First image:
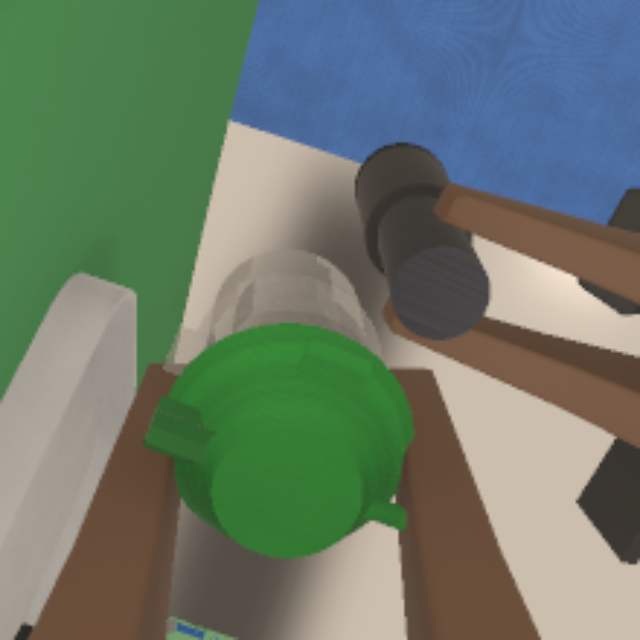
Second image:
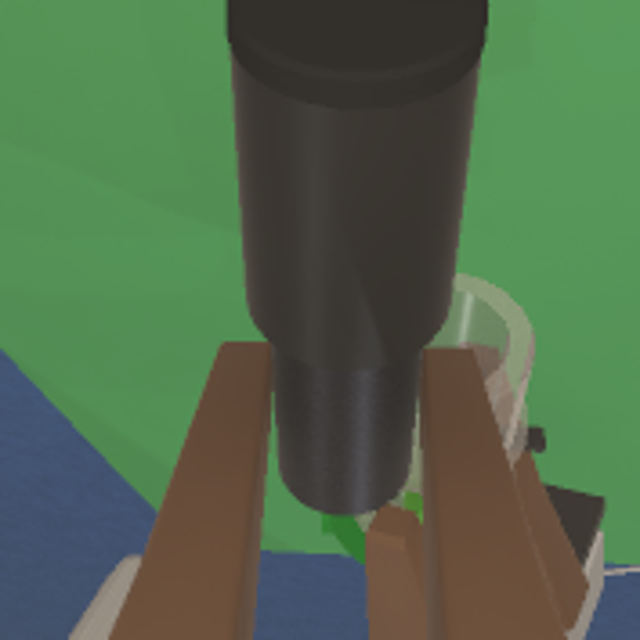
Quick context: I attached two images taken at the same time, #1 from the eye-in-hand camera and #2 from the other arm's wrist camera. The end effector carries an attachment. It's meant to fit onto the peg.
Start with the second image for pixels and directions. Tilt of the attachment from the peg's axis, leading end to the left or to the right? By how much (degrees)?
1° right
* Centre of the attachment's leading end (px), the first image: (286, 319)
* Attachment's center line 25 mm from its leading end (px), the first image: (286, 382)
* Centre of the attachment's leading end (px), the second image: (448, 336)
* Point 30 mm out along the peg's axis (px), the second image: (341, 569)
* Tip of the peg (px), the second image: (344, 458)
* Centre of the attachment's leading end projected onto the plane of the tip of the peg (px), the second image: (449, 325)

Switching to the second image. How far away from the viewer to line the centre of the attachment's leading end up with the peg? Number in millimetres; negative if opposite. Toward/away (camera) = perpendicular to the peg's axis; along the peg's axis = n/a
-23.0

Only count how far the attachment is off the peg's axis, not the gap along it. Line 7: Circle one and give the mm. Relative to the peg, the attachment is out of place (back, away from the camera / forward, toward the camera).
Back, away from the camera, 23.0 mm
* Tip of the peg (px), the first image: (441, 294)
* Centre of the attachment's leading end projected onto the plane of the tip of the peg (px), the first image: (286, 314)
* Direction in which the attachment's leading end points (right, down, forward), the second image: [0.06, -0.65, -0.76]
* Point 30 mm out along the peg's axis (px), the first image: (468, 368)
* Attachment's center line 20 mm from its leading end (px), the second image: (434, 418)

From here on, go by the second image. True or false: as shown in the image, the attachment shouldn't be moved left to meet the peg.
False

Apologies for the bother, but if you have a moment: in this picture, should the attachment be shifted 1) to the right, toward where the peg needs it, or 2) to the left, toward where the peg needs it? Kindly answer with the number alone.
2
